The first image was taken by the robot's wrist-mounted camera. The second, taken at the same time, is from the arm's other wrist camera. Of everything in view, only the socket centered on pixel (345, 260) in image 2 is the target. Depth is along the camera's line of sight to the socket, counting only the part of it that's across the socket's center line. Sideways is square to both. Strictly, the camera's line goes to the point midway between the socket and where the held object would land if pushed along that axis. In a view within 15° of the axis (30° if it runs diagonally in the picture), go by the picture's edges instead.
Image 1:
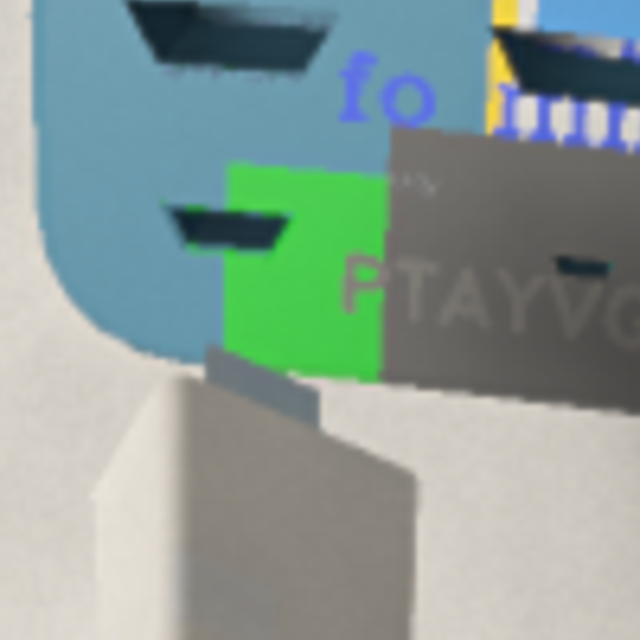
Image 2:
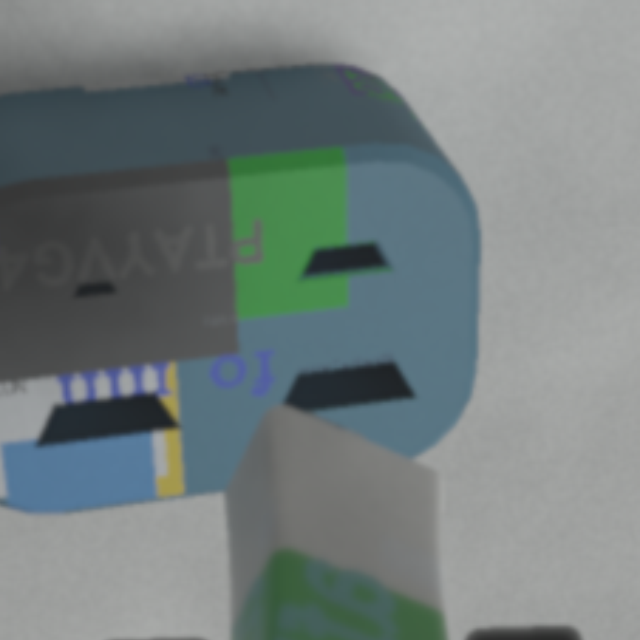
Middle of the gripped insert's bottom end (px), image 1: (256, 377)
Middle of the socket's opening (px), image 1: (228, 231)
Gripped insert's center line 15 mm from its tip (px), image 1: (256, 528)
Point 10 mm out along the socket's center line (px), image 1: (195, 284)
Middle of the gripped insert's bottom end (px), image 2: (331, 432)
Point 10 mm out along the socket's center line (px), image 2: (370, 305)
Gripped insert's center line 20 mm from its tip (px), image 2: (335, 539)
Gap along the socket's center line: 28.0 mm
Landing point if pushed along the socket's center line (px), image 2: (267, 289)
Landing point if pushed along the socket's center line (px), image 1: (341, 212)
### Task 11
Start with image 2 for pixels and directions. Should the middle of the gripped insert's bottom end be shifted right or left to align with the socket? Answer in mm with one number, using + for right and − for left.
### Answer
8.1
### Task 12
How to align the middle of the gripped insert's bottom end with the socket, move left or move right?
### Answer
Right
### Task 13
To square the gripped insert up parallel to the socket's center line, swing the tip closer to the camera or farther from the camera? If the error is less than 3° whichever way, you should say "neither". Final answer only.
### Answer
Closer
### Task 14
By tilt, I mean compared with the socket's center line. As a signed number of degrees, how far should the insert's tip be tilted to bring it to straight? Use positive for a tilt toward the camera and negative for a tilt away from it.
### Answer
+11.6°
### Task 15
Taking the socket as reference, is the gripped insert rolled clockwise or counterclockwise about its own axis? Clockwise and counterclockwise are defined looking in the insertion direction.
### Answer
Clockwise
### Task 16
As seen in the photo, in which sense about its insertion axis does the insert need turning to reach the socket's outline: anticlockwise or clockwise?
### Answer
anticlockwise
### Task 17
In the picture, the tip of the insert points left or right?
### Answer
right
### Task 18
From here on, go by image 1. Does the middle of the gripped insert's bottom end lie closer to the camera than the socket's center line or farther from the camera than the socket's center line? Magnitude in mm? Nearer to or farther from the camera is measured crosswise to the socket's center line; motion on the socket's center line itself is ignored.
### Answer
5.5 mm closer
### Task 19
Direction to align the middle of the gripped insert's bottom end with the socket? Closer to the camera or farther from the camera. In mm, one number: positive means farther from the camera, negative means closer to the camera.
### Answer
5.5
